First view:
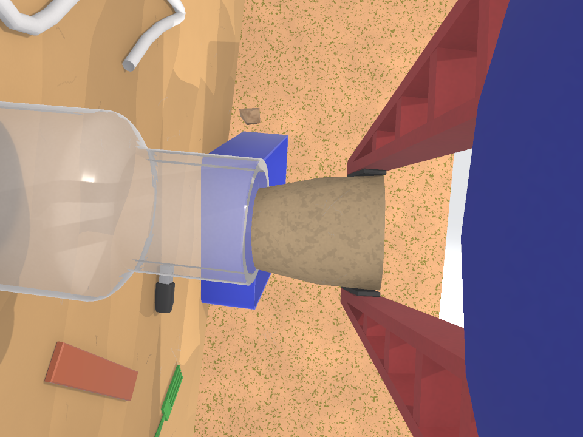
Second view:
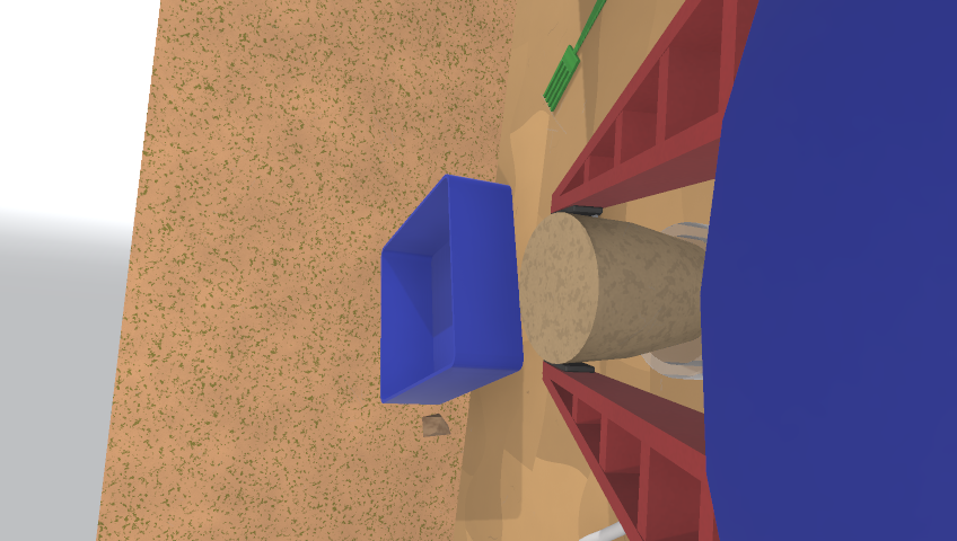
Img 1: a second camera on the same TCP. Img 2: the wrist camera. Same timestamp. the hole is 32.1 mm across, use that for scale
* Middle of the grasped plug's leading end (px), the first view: (259, 228)
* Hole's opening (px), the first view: (257, 222)
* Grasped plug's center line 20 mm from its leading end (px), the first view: (326, 231)
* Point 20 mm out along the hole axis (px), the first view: (322, 229)
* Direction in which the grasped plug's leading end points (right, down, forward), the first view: [-0.99, -0.03, 0.12]
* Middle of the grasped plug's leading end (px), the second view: (682, 291)
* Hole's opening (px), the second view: (676, 299)
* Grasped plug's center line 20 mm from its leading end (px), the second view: (613, 289)
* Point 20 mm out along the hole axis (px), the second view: (609, 291)
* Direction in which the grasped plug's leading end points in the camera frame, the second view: [0.91, 0.04, 0.42]
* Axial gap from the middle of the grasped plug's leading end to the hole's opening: 1 mm
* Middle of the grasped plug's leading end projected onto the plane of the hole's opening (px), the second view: (686, 292)
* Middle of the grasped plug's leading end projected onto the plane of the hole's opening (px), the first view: (254, 228)
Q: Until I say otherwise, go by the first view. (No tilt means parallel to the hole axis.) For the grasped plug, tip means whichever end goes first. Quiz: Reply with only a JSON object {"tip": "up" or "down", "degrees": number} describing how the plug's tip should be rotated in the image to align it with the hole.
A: {"tip": "up", "degrees": 4}
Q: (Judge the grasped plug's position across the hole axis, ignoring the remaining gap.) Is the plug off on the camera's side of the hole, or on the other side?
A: the camera's side
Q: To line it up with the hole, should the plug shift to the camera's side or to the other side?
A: the other side
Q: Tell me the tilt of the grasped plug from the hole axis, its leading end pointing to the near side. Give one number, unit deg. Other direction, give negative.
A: 0
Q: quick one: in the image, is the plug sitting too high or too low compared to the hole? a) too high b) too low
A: b
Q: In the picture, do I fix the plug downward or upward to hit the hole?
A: Fix it upward in the picture.
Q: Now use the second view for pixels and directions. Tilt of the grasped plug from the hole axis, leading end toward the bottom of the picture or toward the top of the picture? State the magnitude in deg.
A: Up, 4 degrees
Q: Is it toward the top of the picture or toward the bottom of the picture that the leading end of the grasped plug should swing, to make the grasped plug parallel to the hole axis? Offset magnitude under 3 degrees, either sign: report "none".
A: Down
